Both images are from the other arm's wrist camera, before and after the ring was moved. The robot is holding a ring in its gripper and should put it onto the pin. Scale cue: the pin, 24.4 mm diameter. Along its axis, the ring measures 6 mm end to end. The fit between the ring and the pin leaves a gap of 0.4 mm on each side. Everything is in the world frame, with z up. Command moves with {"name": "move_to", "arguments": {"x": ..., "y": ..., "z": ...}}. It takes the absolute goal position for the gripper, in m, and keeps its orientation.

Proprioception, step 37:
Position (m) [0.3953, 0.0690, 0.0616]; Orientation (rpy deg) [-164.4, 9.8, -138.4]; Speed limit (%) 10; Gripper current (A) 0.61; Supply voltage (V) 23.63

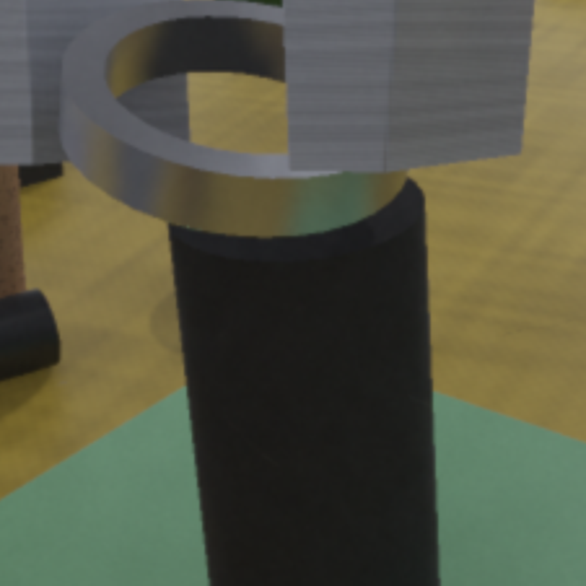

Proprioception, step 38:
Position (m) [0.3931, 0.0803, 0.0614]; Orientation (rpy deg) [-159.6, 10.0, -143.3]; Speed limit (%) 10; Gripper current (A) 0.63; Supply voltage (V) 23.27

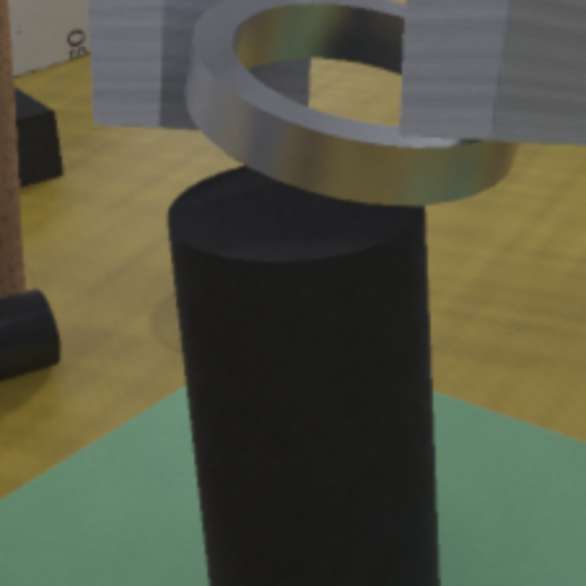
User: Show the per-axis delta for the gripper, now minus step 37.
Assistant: [-0.0022, 0.0113, -0.0002]
